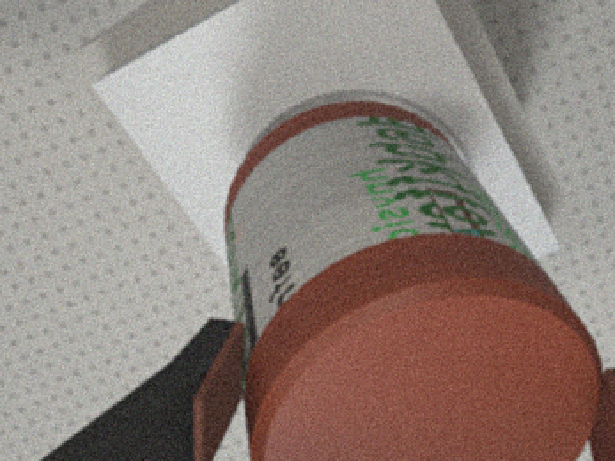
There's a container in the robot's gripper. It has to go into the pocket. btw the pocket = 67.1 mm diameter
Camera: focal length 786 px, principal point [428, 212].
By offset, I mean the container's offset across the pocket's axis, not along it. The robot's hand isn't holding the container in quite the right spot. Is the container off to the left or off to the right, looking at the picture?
It's off to the left.
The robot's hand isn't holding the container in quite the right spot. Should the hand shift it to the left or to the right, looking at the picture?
It should shift it to the right.
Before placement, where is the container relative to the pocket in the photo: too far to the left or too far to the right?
It's too far to the left.
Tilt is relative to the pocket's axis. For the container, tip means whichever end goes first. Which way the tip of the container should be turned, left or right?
It should be turned to the right.
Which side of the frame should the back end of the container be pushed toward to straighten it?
Left
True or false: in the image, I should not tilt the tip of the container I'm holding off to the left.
True
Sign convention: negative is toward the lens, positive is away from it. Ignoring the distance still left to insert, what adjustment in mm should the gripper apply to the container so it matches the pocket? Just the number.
6
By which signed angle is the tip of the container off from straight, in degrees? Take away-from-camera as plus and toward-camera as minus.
-4°
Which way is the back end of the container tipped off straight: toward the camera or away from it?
The back end is tipped away from the camera.
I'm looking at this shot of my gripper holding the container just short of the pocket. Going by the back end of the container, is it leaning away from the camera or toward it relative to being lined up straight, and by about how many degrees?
Away from the camera, 4°
